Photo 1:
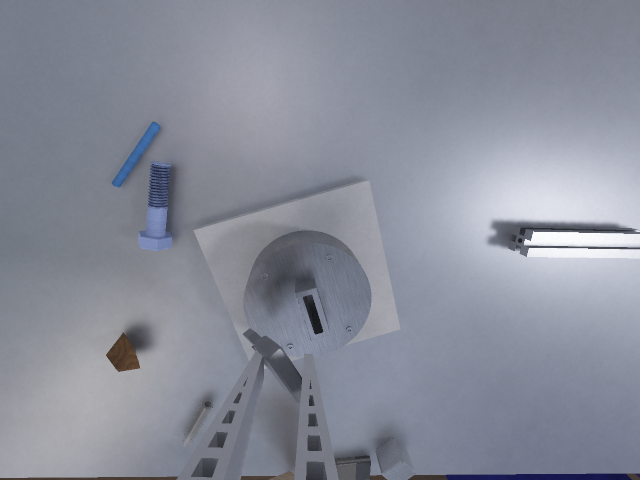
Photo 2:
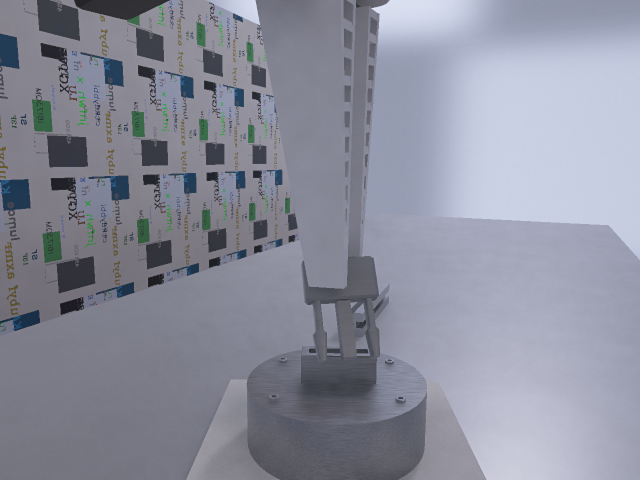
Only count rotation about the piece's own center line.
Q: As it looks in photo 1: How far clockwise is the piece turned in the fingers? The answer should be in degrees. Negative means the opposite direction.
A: -36

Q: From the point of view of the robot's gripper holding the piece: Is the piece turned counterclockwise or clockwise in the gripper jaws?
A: counterclockwise
